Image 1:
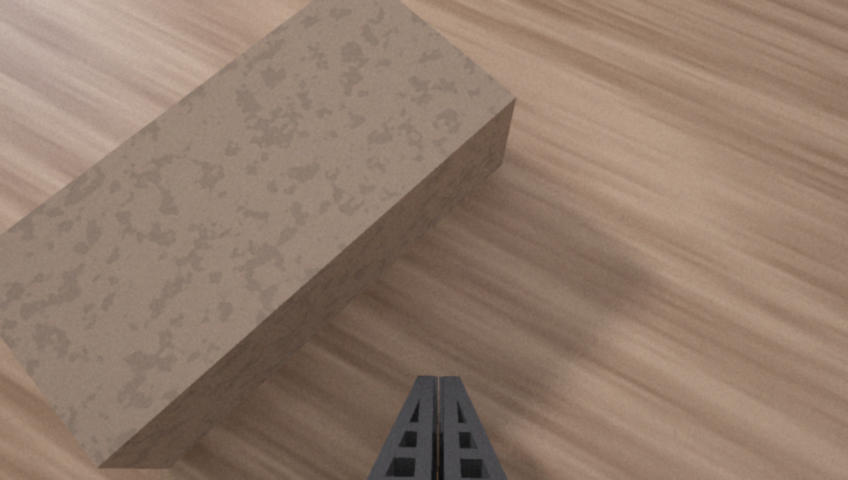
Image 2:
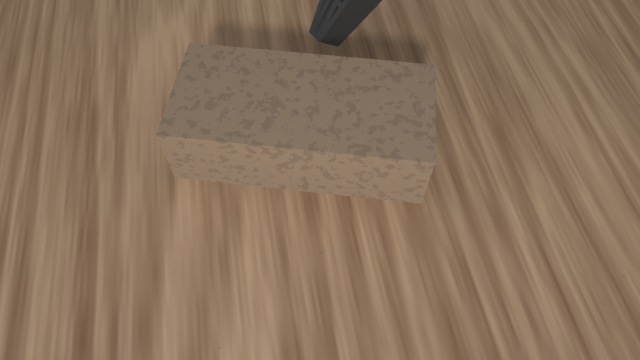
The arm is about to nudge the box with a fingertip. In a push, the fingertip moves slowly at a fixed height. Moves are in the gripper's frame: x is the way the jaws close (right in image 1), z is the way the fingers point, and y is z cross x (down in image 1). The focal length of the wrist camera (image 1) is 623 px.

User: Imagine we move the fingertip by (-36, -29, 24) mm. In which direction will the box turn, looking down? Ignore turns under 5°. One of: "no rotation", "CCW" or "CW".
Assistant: no rotation

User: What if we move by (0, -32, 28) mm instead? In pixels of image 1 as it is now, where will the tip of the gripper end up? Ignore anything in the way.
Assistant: (440, 233)

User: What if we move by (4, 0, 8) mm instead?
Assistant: (453, 389)

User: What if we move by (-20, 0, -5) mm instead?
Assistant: (344, 420)

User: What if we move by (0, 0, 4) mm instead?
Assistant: (438, 396)

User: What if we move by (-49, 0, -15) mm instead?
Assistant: (194, 447)
